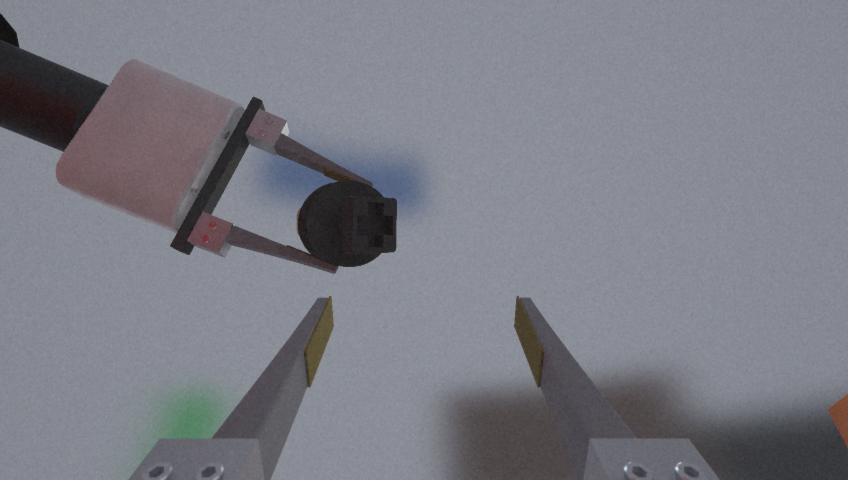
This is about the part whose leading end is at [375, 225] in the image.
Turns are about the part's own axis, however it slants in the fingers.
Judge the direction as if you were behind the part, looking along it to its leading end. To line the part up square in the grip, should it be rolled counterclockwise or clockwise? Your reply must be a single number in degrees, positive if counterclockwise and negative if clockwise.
27
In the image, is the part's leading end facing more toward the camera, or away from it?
Toward
